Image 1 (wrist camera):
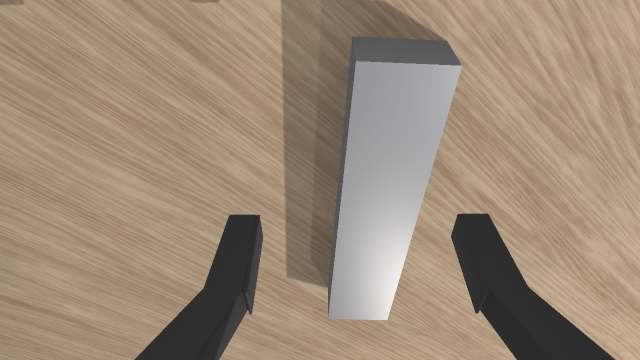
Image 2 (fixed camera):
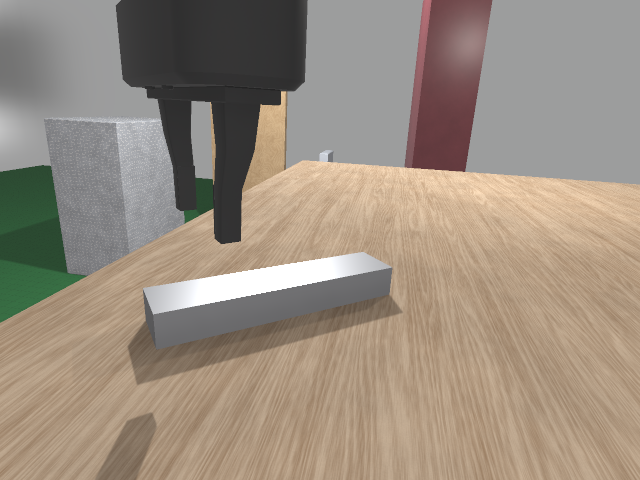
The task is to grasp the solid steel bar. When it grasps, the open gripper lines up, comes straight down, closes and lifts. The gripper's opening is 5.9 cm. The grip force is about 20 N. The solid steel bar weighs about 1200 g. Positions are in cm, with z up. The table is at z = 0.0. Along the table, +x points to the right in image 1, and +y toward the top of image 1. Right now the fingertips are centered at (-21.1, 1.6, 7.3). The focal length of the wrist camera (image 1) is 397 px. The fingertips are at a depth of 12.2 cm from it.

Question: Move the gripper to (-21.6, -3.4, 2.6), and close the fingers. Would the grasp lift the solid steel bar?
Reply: No.
